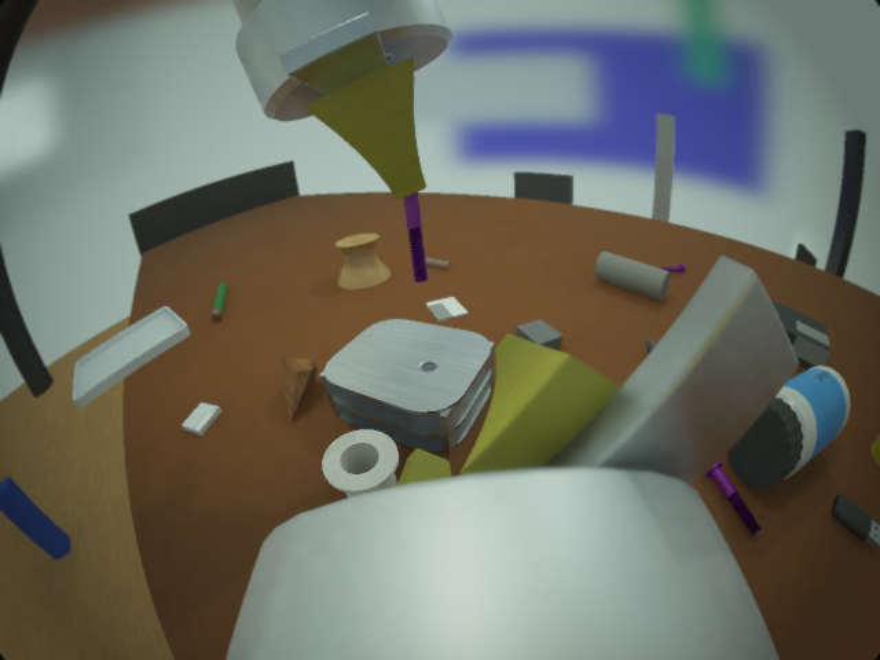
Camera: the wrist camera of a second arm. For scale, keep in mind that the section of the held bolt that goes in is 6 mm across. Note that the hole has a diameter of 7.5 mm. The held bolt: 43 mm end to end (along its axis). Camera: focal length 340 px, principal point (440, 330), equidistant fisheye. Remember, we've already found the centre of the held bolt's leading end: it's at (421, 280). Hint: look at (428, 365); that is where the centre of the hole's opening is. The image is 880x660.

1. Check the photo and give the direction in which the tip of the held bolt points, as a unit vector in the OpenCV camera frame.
[0.10, 0.90, 0.43]

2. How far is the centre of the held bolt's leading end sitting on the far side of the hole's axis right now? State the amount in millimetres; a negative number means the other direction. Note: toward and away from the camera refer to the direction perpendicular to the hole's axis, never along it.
-1.2

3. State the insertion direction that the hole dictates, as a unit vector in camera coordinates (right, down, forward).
[0.09, 0.85, 0.51]

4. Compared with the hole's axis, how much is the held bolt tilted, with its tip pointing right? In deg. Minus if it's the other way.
0

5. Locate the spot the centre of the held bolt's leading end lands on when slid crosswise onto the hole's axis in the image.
(417, 279)

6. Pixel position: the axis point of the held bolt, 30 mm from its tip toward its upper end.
(412, 208)

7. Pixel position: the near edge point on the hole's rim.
(429, 370)

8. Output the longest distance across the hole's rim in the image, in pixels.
15 px

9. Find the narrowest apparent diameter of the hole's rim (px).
9 px
